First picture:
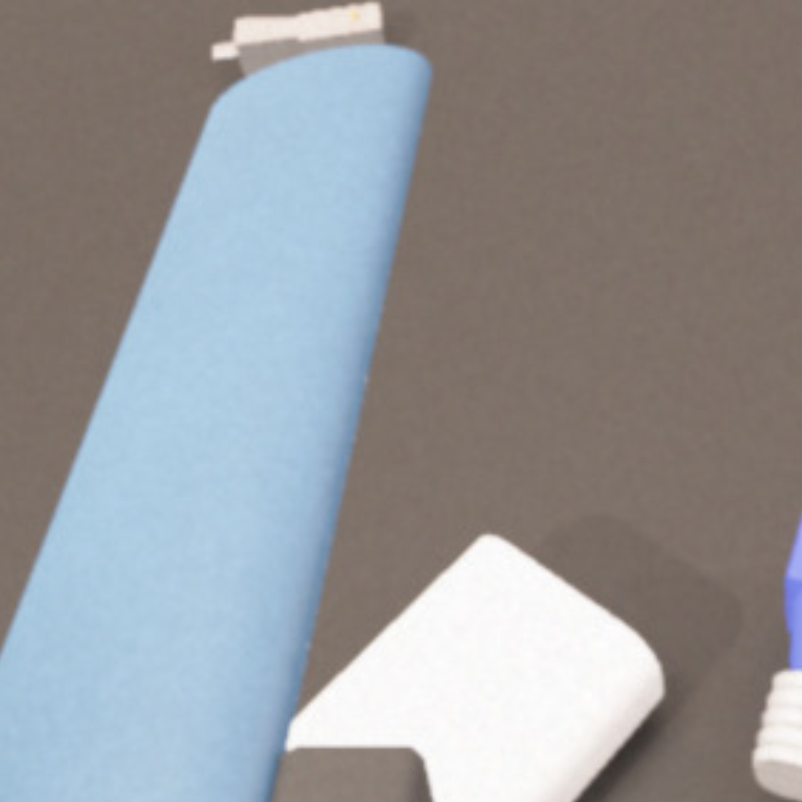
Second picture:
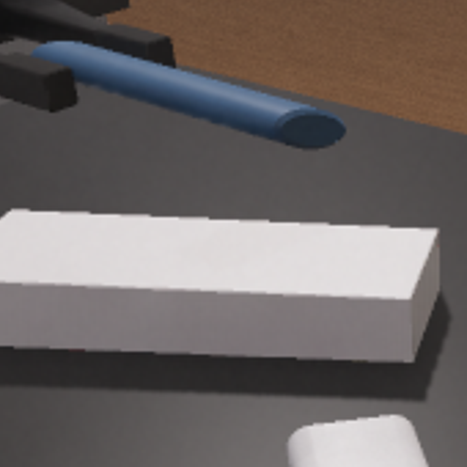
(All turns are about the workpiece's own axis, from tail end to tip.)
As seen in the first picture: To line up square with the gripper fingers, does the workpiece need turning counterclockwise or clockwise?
Clockwise
